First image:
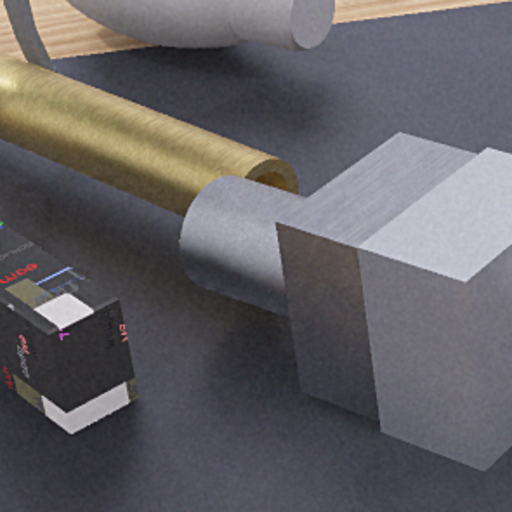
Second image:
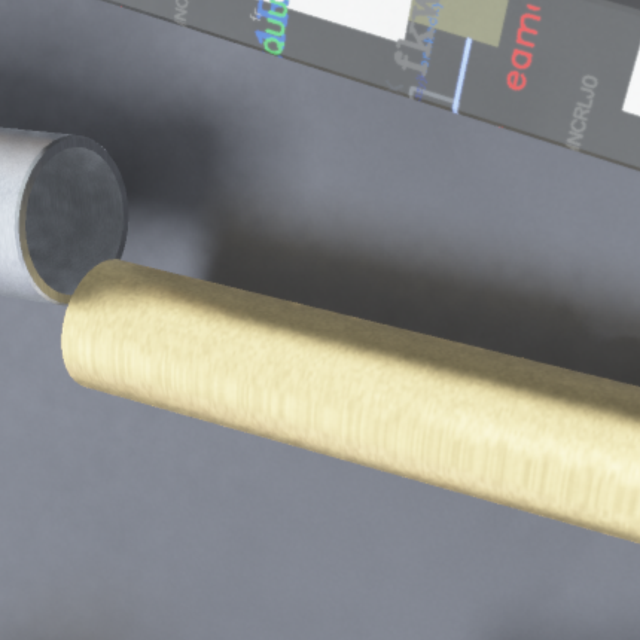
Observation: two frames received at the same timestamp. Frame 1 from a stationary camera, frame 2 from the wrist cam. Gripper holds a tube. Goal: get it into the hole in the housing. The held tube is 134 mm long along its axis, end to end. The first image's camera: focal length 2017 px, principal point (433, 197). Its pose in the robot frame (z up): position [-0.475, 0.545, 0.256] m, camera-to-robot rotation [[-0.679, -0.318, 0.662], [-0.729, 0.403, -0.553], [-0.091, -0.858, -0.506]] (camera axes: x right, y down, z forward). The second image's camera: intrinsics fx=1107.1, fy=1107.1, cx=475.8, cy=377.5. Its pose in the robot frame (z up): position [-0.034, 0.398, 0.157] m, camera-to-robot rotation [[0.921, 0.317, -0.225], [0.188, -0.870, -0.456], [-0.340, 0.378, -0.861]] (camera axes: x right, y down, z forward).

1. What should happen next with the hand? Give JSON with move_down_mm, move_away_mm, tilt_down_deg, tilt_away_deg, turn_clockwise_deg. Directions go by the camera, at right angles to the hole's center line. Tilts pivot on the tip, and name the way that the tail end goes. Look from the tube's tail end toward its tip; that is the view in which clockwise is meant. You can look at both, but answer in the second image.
{"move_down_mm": -15.4, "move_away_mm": -8.7, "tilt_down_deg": -5, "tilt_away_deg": -2, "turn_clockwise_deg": 0}
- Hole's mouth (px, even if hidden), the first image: (218, 231)
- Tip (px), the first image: (265, 202)
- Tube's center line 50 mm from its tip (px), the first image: (128, 146)
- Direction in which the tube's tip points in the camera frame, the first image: [0.74, 0.28, -0.61]
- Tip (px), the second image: (105, 323)
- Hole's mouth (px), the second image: (77, 221)
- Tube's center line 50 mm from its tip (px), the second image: (384, 397)
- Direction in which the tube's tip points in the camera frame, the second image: [-0.94, -0.24, 0.26]
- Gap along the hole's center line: 1.1 mm
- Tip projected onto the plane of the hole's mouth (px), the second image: (99, 322)
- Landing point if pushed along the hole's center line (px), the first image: (269, 203)
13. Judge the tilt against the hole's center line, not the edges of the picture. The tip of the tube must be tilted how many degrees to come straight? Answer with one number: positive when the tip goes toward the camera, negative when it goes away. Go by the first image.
-4.3°
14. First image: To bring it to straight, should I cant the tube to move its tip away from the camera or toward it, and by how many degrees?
Tip away from the camera, 4.3°
